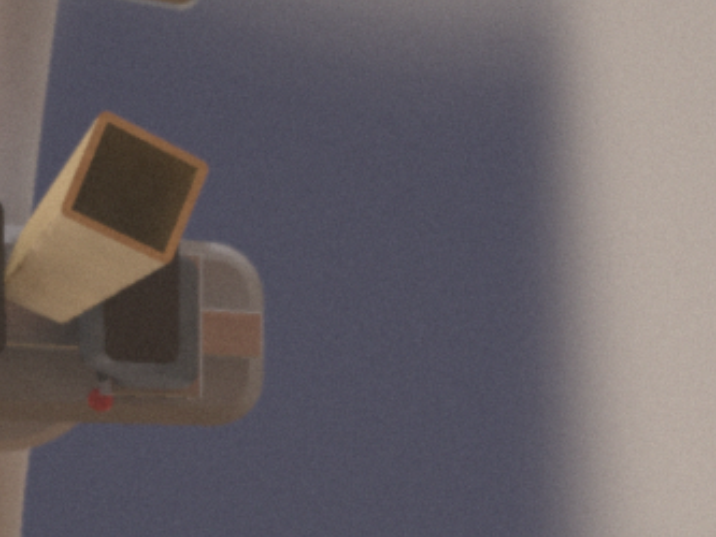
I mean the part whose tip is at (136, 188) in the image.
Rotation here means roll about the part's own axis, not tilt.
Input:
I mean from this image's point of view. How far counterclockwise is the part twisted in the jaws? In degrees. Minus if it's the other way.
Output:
-21.7

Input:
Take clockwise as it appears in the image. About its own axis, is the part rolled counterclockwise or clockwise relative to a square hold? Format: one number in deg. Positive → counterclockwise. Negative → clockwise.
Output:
-21.7

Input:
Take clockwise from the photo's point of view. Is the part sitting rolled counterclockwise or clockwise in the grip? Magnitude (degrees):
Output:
21.7° clockwise
